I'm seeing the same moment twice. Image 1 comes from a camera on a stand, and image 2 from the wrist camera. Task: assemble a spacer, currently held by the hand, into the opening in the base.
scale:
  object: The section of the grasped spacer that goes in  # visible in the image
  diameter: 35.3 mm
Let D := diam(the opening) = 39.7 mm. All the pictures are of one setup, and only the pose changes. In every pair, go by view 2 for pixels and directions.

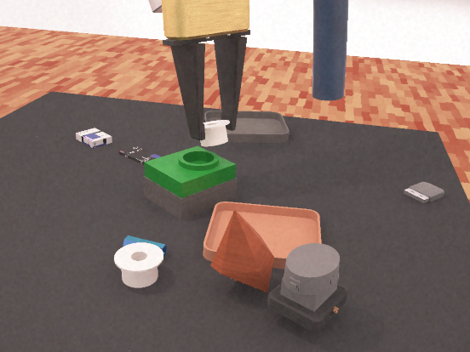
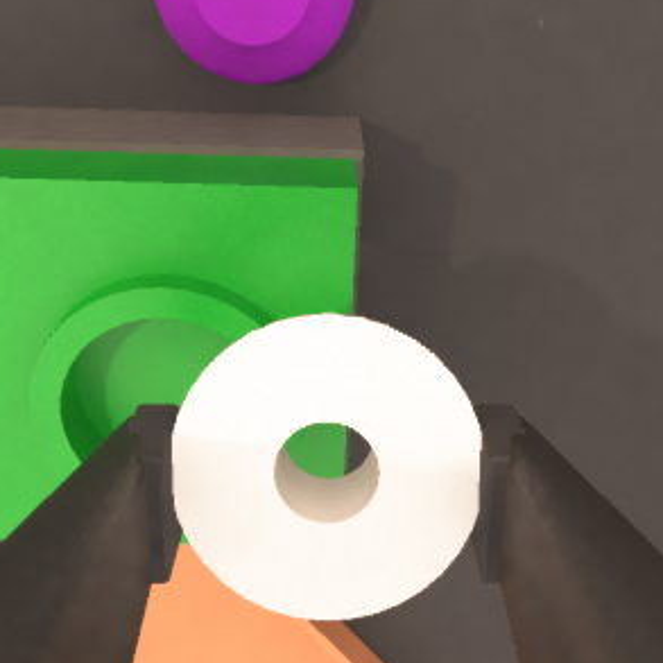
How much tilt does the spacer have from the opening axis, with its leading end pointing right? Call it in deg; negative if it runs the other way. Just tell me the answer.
3
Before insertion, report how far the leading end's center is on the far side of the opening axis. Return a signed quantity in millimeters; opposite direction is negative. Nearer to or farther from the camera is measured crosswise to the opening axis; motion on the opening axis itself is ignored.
-7.2
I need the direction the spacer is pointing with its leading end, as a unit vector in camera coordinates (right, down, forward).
[0.01, -0.23, 0.97]

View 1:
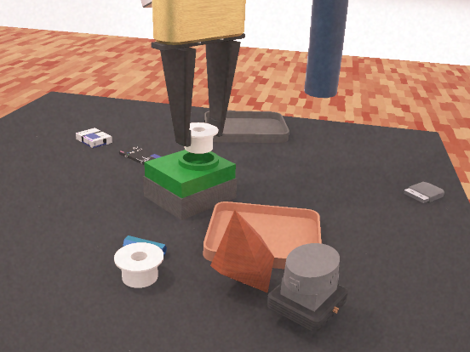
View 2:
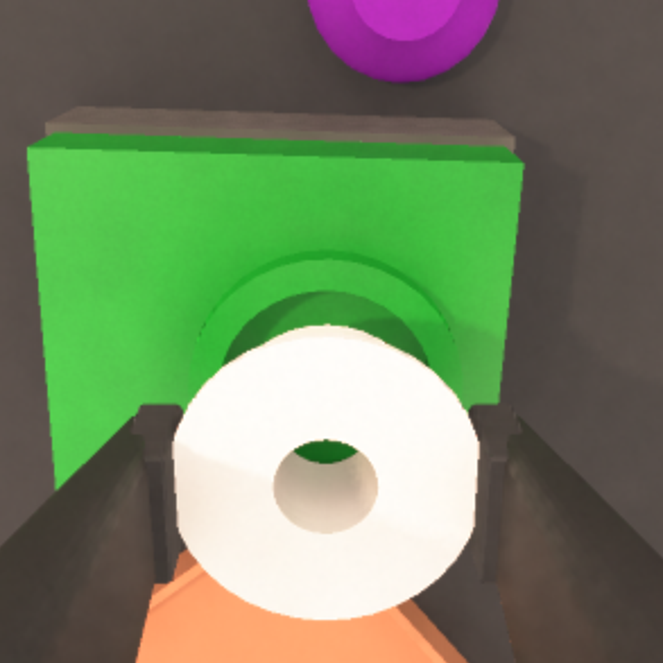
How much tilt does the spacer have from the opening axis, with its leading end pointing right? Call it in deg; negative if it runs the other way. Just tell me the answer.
0
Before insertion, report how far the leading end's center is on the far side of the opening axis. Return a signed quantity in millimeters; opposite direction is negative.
0.0
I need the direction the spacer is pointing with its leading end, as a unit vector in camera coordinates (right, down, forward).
[0.00, -0.40, 0.92]
